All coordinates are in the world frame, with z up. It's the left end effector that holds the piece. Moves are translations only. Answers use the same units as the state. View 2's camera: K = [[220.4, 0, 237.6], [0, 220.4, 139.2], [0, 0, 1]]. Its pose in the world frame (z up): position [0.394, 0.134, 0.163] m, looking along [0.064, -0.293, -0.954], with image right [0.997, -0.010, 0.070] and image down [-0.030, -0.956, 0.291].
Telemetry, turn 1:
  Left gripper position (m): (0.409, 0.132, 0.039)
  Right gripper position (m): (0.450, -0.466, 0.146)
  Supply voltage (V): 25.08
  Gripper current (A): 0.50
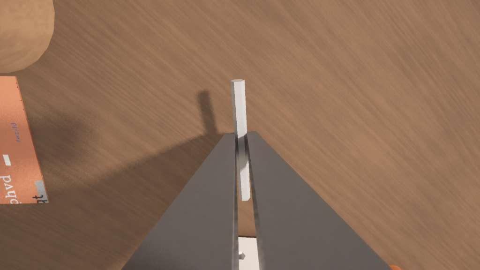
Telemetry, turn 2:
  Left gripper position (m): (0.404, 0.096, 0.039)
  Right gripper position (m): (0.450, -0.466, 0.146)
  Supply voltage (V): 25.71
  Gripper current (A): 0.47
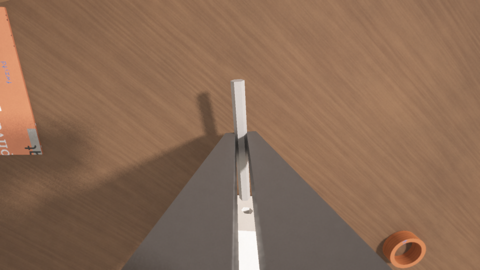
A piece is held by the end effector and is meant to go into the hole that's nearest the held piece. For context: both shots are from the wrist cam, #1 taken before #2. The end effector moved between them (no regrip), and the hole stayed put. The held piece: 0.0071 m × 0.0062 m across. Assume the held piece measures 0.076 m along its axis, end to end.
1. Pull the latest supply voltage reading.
25.71 V

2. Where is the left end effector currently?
(0.404, 0.096, 0.039)

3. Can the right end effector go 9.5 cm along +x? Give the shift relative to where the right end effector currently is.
(0.095, 0.000, 0.000)

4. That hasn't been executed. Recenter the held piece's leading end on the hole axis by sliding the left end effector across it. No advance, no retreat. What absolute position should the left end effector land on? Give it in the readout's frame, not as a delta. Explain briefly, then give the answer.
Now at (0.404, 0.096, 0.039)
Move by (0.002, 0.000, 0.003)
x: 0.404 + 0.002 = 0.406
y: 0.096 + 0.000 = 0.096
z: 0.039 + 0.003 = 0.042
Answer: (0.406, 0.096, 0.042)
